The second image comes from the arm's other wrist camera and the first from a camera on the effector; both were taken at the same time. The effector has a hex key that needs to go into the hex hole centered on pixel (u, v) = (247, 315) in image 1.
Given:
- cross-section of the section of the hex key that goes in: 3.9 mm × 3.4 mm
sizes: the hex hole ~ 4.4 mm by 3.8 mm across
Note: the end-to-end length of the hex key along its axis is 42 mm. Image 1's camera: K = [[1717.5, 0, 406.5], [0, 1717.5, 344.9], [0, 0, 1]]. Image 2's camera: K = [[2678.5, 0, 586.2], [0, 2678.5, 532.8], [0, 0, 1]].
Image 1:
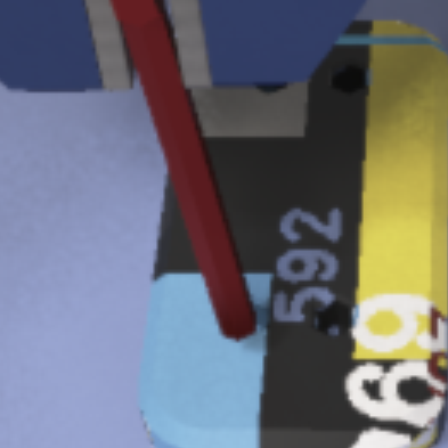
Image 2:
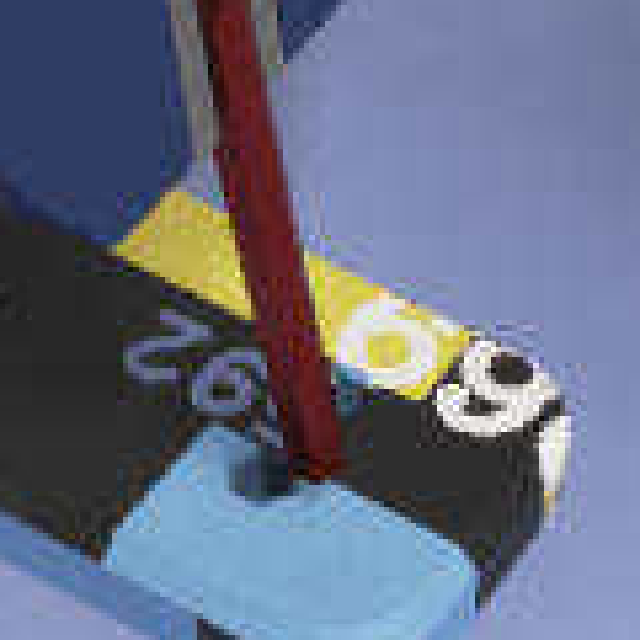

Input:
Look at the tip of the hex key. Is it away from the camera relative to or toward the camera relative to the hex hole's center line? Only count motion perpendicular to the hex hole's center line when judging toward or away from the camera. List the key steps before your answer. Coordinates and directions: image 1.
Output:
Image 1: lower end at [239, 328], hex hole at [247, 315]
Image 2: lower end at [318, 464], hex hole at [261, 474]
Let g be the gap along the axis, d the offset away from image 1's camera, and s the offset to the right in image 1
s ≈ -1.0 mm
In image 1 it looks -1.1 mm out along the axis: 0.59 g + 0.81 d = -1.1
In image 2 it looks 3.5 mm across the axis (right is positive): -0.94 d + 0.34 s = 3.5
Solving: g = 3.7 mm, d = -4.1 mm
Answer: Toward
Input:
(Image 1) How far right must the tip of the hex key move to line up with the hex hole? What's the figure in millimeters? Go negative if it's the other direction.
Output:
+1.0
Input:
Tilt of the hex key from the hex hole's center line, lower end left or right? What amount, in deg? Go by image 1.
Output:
Right, 4 deg
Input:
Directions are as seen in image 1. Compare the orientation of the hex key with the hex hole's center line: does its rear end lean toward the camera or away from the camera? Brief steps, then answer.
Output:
Lower end at [239, 328]
30 mm back along its center line: [167, 90]
If it were straight, that would be at [196, 119]
The difference has a component of 37.0 px away from the camera
At about 8.97 px/mm, that's 37.0 / 8.97 = 4.1 mm
Its rear end leans asin(4.1 / 30) = 8° that way, so its lower end points toward the camera
Answer: Away
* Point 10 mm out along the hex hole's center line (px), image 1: [235, 254]
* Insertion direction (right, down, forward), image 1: [0.04, 0.56, 0.83]
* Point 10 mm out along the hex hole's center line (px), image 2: [261, 370]
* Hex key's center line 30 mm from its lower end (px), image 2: [239, 117]
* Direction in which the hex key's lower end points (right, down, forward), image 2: [0.06, 0.60, 0.80]
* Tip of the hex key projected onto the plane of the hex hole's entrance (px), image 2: [317, 502]
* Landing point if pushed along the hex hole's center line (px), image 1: [244, 350]
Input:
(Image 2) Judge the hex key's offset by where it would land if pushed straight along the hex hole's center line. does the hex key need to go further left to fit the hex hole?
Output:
yes
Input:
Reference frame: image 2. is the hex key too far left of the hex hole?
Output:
no
